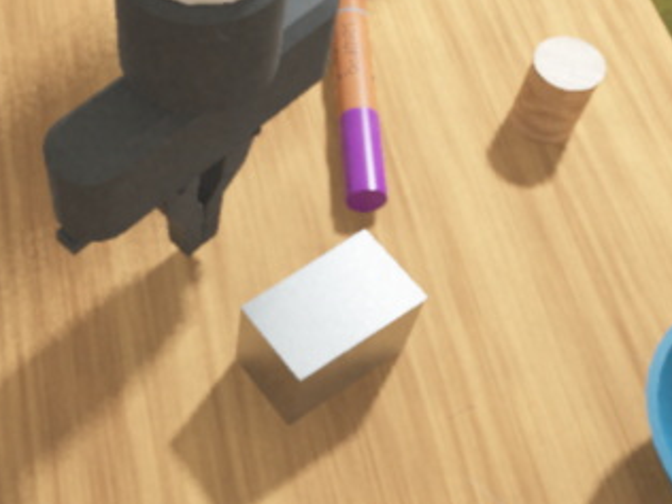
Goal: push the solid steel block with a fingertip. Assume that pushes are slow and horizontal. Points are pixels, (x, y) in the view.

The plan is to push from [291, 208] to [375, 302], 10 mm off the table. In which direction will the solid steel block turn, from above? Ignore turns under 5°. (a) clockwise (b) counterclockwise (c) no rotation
a
